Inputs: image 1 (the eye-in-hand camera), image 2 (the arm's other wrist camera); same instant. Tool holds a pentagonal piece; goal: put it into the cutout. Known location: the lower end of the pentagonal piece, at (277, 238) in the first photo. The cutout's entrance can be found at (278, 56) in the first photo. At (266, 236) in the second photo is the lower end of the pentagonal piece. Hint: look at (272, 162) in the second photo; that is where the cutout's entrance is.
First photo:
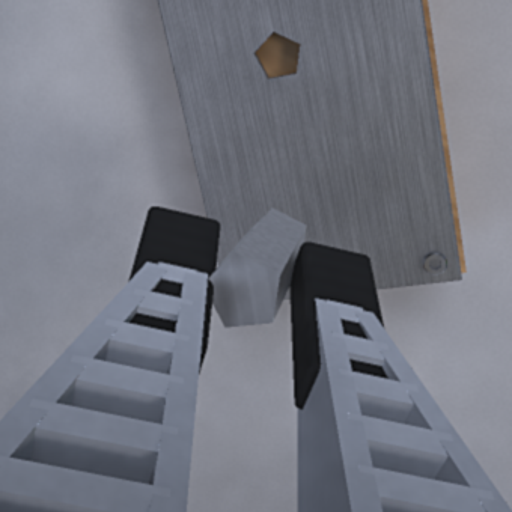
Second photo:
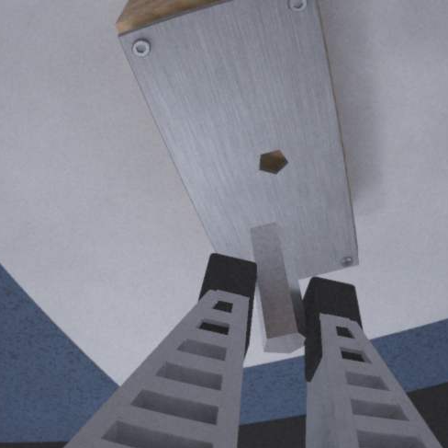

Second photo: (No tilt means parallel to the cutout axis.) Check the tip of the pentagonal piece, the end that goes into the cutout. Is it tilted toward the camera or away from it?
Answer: Toward the camera
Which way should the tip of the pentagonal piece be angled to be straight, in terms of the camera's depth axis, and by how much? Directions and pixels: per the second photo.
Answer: Away from the camera, 7°
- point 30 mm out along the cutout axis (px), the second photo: (285, 222)
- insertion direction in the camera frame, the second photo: [-0.12, -0.70, 0.70]
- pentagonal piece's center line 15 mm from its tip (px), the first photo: (259, 266)
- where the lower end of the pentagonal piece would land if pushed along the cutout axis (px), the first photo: (311, 153)
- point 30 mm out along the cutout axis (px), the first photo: (255, 73)
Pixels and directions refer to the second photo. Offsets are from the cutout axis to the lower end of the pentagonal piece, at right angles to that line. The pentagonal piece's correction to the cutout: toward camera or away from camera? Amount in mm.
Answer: Away from camera, 22.5 mm.
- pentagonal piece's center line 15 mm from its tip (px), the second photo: (277, 294)
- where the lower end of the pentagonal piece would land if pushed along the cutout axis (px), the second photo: (246, 108)
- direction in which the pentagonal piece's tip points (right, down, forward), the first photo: [0.21, -0.15, 0.97]
